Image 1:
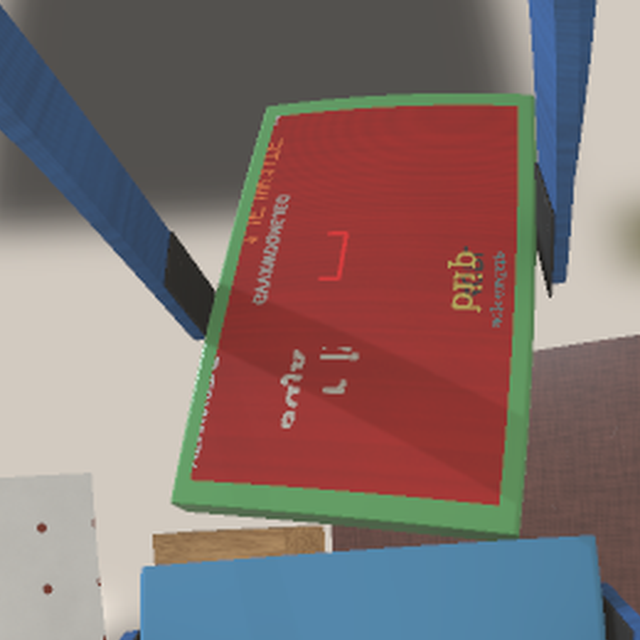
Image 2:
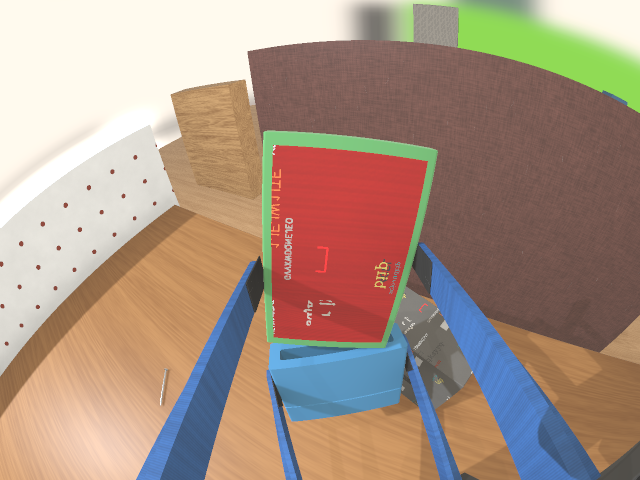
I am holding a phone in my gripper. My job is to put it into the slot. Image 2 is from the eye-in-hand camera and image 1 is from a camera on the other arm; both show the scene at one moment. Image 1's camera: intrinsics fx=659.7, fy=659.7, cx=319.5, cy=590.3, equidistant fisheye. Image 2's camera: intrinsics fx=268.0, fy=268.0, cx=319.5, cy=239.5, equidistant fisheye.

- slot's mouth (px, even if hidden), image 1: [366, 563]
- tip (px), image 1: [336, 521]
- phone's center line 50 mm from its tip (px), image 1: [369, 294]
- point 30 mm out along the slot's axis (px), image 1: [358, 420]
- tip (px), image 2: [327, 341]
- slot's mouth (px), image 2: [336, 347]
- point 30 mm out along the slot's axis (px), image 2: [332, 309]
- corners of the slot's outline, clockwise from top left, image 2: [280, 349], [390, 331], [394, 341], [279, 360]
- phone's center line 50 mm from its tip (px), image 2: [337, 270]
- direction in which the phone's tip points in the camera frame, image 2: [-0.08, 0.89, 0.45]
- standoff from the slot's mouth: 8.2 mm
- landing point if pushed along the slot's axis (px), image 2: [328, 351]
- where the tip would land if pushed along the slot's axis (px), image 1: [337, 563]

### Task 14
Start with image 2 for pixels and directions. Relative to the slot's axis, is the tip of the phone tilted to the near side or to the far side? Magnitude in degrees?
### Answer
far side, 3°

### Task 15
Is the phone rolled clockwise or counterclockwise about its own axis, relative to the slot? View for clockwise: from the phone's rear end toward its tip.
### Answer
clockwise

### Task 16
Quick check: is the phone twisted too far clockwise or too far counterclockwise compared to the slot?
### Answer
clockwise

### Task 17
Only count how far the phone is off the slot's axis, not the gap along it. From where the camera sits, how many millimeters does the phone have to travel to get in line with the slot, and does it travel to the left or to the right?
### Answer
5.2 mm, to the right

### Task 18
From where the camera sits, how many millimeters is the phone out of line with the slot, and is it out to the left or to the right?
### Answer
5.2 mm, to the left

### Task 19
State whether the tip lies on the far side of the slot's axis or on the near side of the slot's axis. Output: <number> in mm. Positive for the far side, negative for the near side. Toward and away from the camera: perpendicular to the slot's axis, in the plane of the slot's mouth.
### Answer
-2.4

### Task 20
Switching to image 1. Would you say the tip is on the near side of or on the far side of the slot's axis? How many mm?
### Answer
near side, 1.6 mm

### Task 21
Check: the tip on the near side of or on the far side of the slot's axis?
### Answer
near side
